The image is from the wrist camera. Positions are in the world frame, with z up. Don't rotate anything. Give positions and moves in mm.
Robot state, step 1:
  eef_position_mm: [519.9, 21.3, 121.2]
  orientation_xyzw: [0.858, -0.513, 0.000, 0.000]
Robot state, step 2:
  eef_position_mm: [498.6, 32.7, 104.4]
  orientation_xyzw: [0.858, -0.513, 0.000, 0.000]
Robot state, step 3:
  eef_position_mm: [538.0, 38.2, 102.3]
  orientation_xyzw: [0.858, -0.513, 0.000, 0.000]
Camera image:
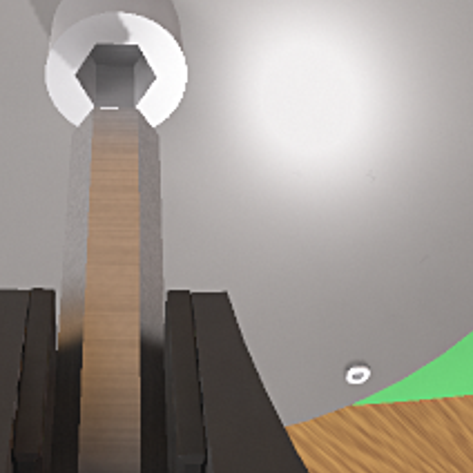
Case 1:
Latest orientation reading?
[0.858, -0.513, 0.000, 0.000]
